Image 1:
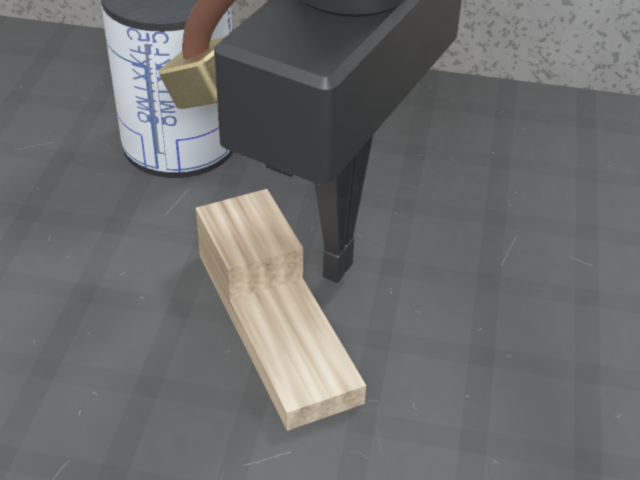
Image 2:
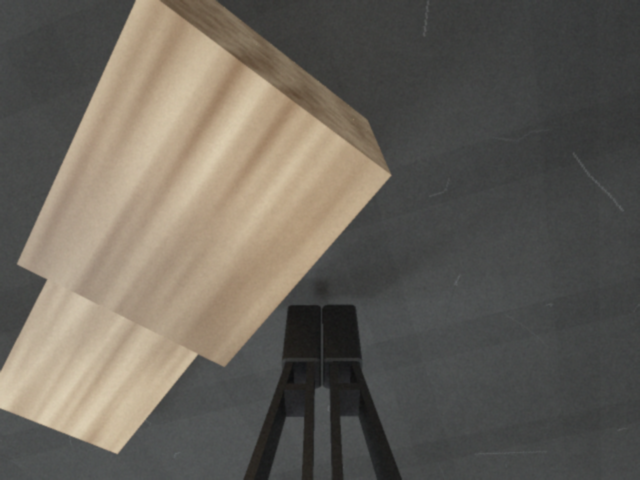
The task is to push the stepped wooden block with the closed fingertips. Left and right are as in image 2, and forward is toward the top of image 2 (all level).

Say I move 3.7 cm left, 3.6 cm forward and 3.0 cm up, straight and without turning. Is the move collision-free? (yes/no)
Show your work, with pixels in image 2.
Path of the gripper's tip: (321, 318) to (107, 269)
Height above the table: 0.9 cm to 3.9 cm
After 1.5 cm, a finger hits the stepped wooden block at (232, 355).
Answer: no

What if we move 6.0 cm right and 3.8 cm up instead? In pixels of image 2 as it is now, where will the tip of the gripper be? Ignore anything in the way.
(628, 444)

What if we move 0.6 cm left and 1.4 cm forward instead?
(299, 275)
